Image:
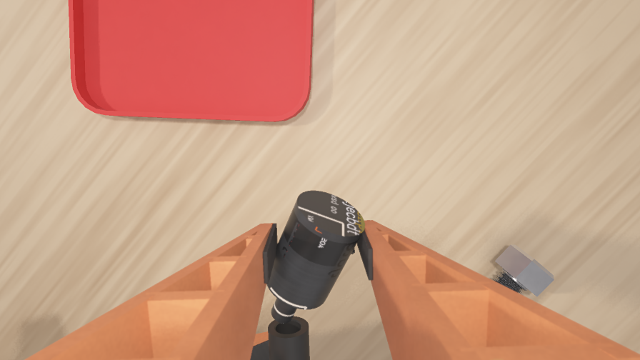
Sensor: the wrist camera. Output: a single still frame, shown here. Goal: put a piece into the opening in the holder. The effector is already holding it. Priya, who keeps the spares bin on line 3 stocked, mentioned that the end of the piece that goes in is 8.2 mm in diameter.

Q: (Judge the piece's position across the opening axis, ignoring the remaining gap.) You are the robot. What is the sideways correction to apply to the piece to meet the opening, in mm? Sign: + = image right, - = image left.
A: +2.3 mm
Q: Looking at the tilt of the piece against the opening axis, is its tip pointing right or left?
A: left
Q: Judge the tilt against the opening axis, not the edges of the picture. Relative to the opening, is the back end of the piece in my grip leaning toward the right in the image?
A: Yes
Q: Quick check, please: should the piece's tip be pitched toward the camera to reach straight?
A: Yes
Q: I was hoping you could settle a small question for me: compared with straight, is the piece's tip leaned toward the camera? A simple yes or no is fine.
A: No
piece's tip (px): [281, 314]
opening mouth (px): [288, 326]
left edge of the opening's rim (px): [275, 327]
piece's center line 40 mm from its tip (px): [322, 229]
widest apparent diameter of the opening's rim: 26 px
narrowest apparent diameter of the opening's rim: 14 px
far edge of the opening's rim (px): [287, 319]
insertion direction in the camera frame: [0.03, 0.98, 0.17]
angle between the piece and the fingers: 73°
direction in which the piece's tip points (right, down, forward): [-0.37, 0.82, 0.43]
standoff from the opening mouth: 4.8 mm
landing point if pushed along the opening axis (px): [282, 326]
